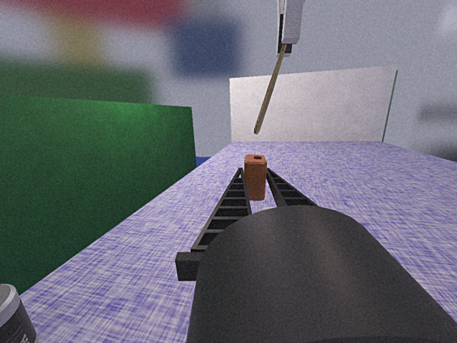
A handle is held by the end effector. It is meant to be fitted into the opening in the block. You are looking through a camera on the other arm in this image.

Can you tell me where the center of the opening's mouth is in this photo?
(257, 157)

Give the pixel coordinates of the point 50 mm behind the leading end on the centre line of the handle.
(273, 80)

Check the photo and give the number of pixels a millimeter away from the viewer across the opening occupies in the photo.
0.2

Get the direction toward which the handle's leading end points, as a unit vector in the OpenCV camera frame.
[-0.29, 0.94, 0.20]

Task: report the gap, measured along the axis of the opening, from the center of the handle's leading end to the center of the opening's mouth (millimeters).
23.5 mm

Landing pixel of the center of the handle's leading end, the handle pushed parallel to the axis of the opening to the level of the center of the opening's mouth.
(254, 158)

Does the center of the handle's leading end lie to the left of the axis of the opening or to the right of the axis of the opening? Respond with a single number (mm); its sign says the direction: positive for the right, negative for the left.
-3.3

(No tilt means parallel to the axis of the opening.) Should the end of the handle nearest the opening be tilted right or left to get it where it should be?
right

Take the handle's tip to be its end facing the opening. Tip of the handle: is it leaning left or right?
Left.

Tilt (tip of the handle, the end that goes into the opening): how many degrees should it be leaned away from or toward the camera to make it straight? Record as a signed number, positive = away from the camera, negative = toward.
8°

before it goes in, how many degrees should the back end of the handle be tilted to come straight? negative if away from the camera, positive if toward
+8°

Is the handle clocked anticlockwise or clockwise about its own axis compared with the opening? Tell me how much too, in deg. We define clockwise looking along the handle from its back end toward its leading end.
Hard to tell from this view: probably between 31° clockwise and 14° anticlockwise. I'd look again from closer, or from another side.

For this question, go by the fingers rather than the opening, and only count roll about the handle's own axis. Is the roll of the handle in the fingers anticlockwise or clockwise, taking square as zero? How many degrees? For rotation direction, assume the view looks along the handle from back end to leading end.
Hard to tell from this view: somewhere between 56° clockwise and 11° clockwise. A closer look or another angle would help.

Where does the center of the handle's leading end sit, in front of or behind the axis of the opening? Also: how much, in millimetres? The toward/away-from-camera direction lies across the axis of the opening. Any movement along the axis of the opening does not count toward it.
Hard to tell from this view: probably between 8.0 mm in front and 11.0 mm behind. I'd look again from closer, or from another side.
